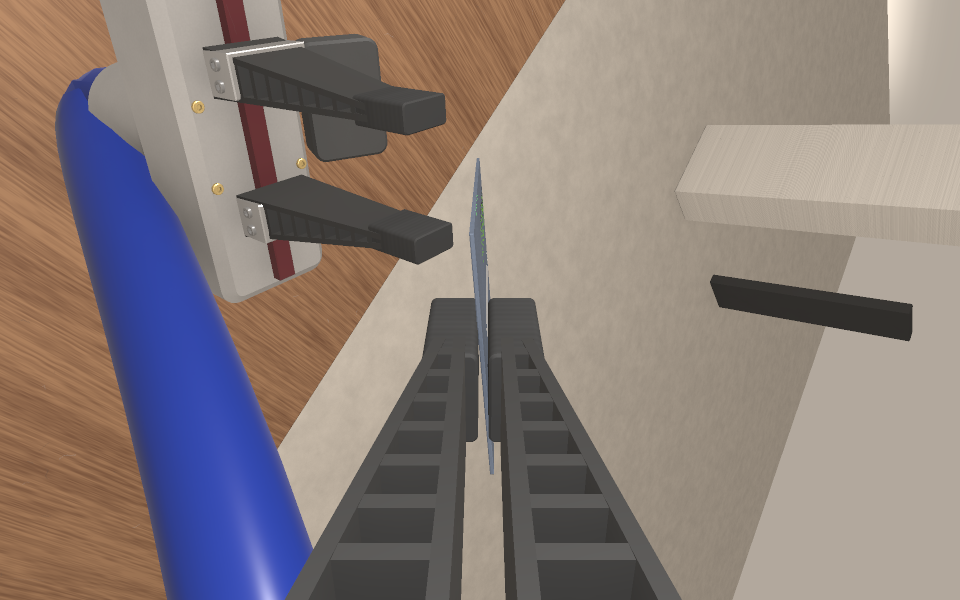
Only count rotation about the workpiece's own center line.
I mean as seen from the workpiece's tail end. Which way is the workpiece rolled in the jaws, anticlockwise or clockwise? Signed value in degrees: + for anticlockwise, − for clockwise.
4
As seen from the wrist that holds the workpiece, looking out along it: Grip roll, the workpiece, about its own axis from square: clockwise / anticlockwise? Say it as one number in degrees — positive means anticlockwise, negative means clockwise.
4
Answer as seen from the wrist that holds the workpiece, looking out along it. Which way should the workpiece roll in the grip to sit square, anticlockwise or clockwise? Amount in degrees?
4 degrees clockwise
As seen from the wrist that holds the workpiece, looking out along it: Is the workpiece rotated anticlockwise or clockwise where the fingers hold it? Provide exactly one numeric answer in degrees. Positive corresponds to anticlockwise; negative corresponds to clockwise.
4
